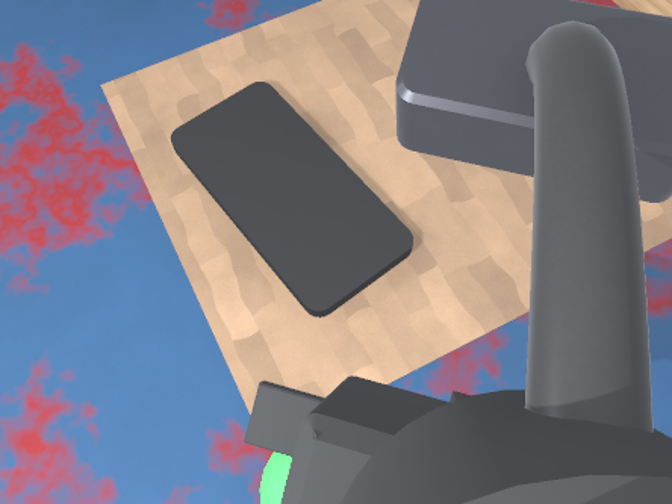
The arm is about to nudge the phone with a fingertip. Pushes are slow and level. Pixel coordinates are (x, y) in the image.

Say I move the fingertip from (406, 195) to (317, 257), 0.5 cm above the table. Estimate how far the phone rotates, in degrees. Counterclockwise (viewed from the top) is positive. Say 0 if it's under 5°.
-32
